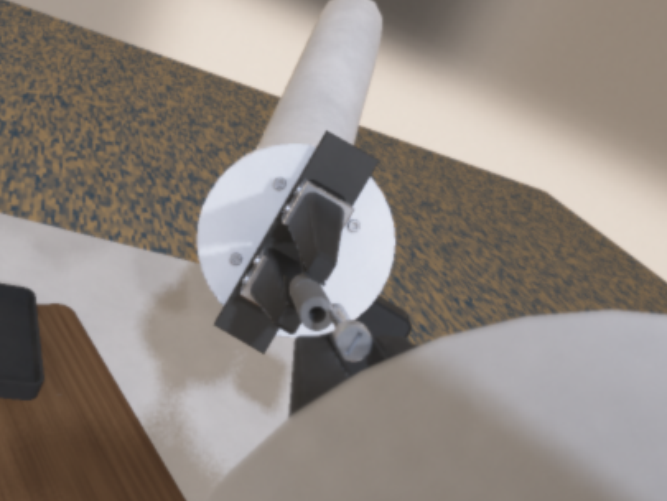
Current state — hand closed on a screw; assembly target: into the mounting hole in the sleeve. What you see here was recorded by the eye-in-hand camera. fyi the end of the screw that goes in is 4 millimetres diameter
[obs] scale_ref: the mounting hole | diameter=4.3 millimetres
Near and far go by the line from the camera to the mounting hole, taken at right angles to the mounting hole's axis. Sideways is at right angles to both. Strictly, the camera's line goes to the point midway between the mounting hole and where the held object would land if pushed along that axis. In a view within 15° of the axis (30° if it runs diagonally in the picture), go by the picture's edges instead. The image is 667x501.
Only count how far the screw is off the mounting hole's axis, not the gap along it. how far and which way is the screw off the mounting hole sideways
4 mm right

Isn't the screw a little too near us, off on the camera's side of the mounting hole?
Yes

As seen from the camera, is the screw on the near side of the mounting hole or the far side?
near

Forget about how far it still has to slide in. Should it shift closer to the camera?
No

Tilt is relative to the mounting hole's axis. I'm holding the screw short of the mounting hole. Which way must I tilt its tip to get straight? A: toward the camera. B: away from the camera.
A

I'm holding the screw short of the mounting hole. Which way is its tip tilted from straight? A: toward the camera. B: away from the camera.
B
